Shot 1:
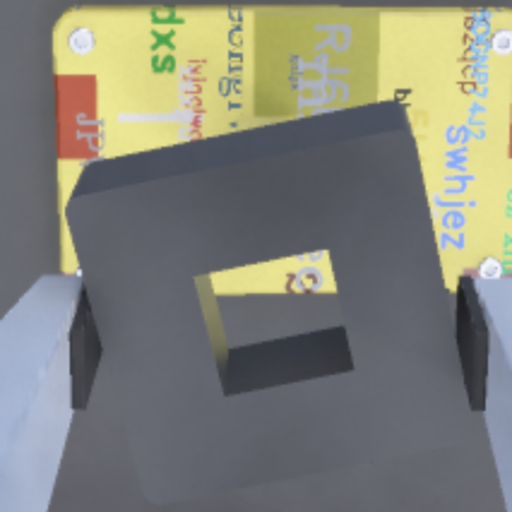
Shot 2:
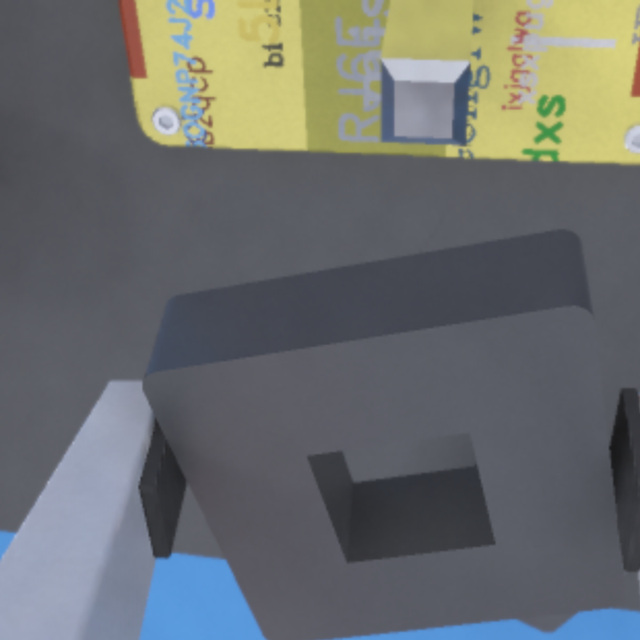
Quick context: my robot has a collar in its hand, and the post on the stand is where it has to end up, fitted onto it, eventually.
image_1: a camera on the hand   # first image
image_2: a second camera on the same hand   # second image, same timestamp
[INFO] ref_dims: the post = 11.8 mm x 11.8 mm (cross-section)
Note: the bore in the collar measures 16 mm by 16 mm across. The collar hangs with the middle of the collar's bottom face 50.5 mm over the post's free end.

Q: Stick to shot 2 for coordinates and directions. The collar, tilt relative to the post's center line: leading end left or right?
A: Left
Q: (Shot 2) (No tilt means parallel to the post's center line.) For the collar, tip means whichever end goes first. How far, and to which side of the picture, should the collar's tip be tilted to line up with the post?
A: 2° to the right
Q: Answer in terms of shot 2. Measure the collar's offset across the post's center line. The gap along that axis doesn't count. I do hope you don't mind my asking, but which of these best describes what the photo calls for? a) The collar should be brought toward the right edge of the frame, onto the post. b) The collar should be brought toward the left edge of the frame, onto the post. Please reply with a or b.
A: b
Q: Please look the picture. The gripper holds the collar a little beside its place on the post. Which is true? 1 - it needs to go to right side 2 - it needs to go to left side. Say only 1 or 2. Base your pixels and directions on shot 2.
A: 2
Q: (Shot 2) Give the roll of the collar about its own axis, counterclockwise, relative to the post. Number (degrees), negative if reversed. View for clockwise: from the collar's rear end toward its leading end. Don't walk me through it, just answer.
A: 13
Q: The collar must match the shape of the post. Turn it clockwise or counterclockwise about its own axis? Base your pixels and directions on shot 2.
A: Clockwise
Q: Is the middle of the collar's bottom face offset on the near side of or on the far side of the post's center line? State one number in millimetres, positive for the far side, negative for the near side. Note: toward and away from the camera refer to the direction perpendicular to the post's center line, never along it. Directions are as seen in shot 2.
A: 10.4
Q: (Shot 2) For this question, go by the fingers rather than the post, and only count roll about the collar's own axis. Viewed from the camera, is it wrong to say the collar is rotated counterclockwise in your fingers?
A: No
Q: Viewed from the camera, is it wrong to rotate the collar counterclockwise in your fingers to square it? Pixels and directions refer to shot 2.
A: Yes
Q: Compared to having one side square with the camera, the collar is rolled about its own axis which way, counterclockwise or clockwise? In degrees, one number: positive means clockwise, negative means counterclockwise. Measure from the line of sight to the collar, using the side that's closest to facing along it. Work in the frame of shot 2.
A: -13
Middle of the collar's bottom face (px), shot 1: (275, 280)
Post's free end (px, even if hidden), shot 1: (272, 210)
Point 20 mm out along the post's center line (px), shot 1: (275, 259)
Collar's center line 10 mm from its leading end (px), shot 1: (275, 315)
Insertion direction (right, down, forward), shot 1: [-0.06, -0.26, 0.96]
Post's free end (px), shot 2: (423, 109)
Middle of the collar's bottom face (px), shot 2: (407, 421)
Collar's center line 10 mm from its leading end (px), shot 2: (405, 486)
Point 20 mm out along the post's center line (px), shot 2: (415, 187)
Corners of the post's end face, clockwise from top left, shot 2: (394, 80), (454, 82), (451, 138), (394, 136)
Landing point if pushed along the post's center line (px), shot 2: (428, 181)
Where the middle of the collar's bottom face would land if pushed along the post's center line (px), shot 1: (267, 150)
